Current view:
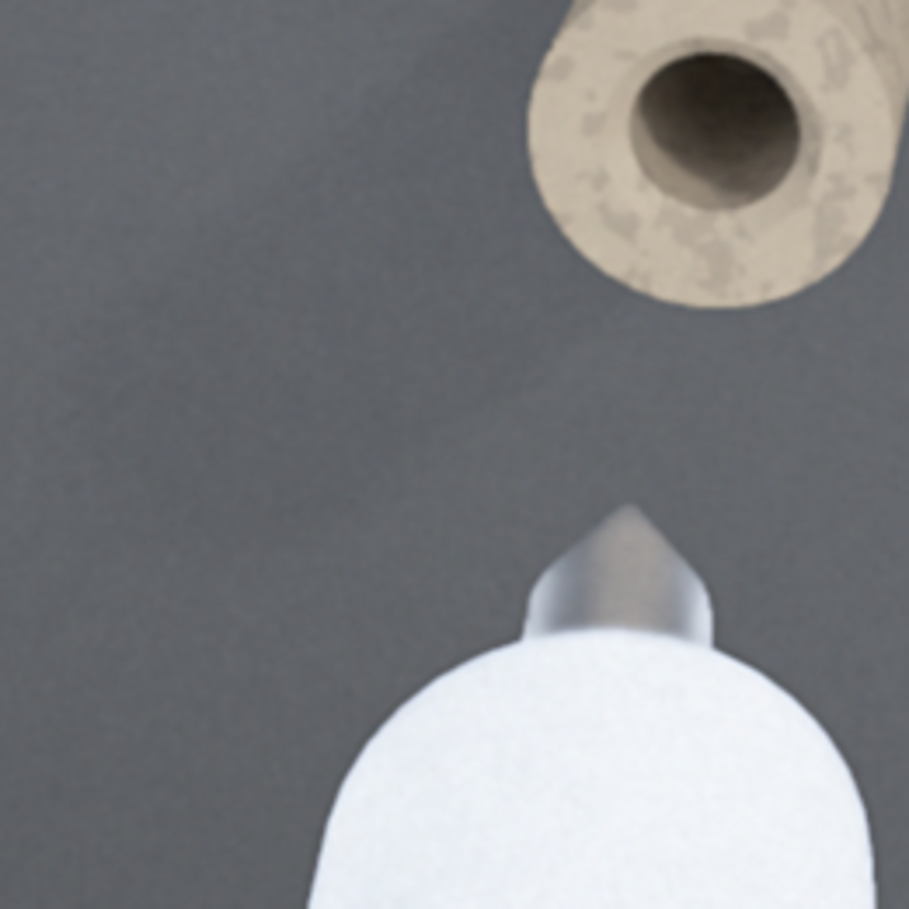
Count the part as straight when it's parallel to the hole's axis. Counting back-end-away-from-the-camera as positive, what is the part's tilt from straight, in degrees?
-6 degrees

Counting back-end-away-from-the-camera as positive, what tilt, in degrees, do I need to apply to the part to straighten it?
6 degrees

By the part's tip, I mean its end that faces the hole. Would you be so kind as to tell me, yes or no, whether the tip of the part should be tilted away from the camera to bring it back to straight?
No

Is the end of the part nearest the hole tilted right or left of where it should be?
left

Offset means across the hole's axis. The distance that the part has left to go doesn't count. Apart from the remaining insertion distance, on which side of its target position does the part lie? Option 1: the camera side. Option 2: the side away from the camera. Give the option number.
2

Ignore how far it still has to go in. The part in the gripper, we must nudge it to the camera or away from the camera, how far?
To the camera, 5.3 mm.

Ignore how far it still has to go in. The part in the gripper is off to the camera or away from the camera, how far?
Away from the camera, 5.3 mm.
